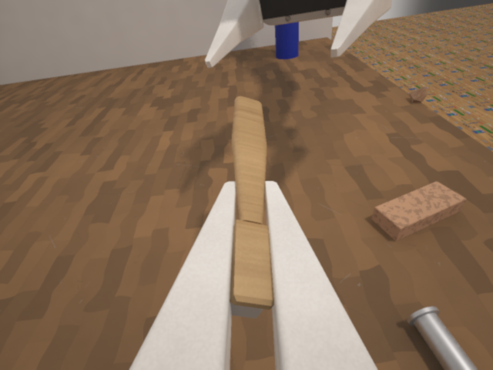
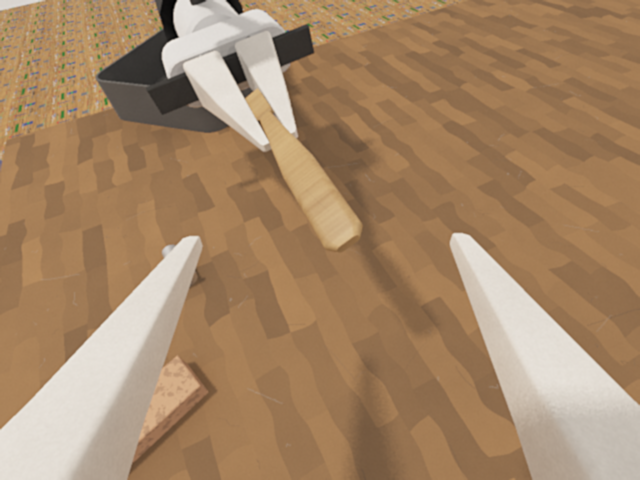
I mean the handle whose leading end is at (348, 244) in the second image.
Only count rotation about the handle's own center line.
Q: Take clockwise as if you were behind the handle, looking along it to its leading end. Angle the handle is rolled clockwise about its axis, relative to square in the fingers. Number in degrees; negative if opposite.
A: 18
